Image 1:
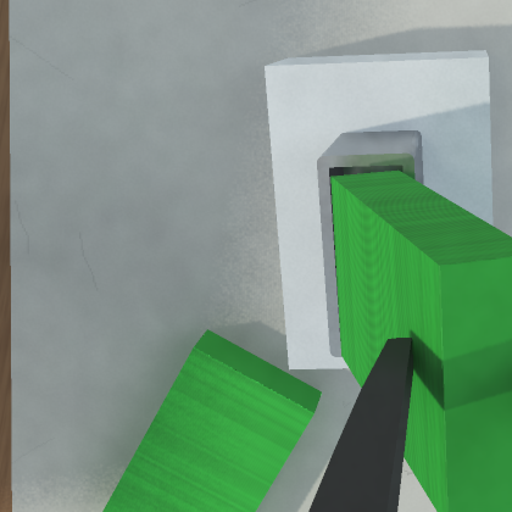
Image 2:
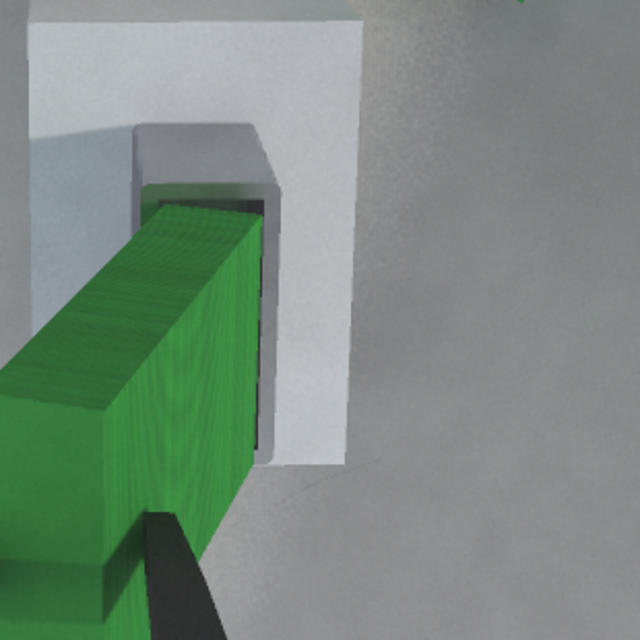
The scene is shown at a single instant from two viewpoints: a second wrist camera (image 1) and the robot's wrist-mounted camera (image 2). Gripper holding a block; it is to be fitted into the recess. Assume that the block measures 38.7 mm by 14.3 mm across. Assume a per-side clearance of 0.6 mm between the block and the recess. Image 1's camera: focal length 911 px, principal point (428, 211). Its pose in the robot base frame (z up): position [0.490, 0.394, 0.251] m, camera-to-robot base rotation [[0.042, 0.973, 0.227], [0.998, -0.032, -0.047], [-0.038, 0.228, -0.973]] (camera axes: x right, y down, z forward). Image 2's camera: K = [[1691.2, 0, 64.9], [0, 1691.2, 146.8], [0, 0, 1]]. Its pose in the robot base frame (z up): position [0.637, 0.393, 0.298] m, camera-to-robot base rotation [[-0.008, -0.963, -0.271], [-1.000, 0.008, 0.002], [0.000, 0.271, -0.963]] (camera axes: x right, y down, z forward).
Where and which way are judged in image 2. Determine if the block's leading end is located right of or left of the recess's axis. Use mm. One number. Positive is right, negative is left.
0.0

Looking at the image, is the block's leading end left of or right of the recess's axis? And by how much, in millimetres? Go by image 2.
0.0 mm

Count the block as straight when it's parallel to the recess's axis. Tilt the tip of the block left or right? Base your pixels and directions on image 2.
Left

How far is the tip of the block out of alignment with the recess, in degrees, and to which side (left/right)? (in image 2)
19.4 degrees, right

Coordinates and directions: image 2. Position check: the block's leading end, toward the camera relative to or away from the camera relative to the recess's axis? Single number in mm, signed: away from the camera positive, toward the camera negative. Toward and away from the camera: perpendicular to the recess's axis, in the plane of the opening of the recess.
-0.2

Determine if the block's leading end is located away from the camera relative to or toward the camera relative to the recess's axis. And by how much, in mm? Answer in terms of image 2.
Toward, 0.2 mm

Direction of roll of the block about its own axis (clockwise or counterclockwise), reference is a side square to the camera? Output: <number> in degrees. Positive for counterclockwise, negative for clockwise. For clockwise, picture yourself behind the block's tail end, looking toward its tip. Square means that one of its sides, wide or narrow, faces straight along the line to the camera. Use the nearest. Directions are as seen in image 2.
31.9

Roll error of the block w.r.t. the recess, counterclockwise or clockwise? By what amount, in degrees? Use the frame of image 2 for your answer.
Clockwise, 0.4°
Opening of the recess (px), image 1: (370, 258)
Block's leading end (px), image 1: (369, 263)
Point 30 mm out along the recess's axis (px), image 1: (354, 304)
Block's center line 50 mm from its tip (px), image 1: (446, 345)
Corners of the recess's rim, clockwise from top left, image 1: (328, 167), (402, 165), (411, 344), (340, 346)
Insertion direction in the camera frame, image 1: [0.04, -0.23, 0.97]
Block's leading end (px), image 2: (210, 335)
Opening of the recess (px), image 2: (208, 327)
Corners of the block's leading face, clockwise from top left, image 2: (165, 204), (262, 214), (254, 463), (161, 448)
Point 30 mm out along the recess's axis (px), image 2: (227, 412)
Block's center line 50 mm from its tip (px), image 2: (100, 485)
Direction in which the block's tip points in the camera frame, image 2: [0.34, -0.26, 0.90]
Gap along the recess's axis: 3.6 mm
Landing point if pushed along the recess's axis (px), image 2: (208, 326)
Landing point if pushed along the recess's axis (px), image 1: (371, 259)
